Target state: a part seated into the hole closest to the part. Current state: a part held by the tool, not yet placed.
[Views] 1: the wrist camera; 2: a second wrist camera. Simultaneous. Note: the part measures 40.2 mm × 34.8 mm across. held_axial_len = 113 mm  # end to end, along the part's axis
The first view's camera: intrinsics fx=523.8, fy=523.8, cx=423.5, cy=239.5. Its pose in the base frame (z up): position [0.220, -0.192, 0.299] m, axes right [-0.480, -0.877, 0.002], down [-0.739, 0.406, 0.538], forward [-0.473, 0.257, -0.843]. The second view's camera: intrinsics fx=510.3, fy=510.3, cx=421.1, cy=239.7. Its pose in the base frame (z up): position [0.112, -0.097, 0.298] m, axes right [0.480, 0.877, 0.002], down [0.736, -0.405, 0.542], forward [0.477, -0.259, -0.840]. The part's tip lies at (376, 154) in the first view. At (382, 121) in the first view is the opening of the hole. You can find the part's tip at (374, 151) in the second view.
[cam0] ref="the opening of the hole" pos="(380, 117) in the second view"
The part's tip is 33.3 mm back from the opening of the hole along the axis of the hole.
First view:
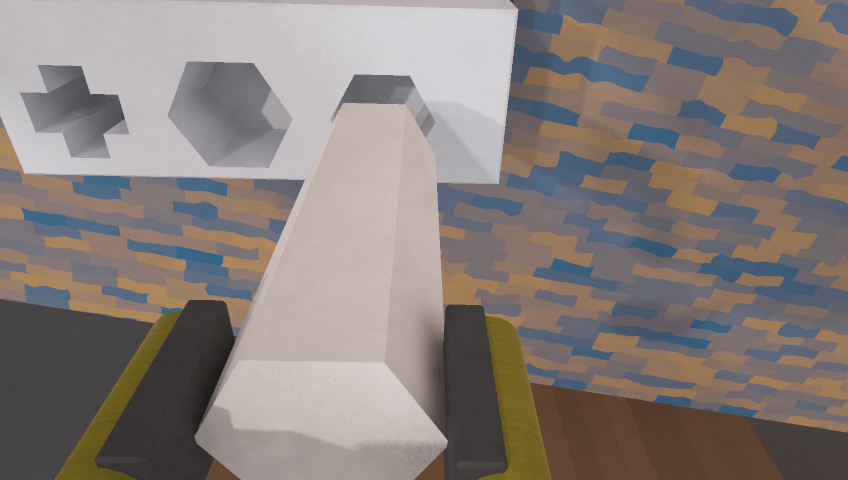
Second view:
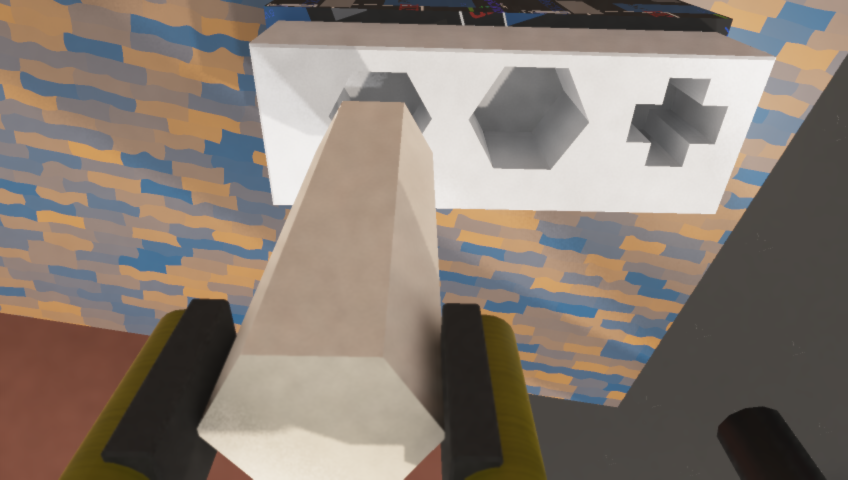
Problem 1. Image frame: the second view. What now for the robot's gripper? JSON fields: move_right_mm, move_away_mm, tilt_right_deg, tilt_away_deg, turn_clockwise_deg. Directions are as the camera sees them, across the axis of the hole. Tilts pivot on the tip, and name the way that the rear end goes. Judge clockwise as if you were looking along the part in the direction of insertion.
{"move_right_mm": -0.3, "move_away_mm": -0.3, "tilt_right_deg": 0, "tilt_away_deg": 0, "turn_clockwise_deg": 0}
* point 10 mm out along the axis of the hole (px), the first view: (381, 130)
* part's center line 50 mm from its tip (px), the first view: (361, 231)
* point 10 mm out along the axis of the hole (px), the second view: (378, 126)
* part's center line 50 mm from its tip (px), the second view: (360, 226)
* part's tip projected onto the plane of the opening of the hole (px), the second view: (380, 118)
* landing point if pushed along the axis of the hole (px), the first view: (382, 120)
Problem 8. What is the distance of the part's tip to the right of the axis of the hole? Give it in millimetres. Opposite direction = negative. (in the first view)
-0.3
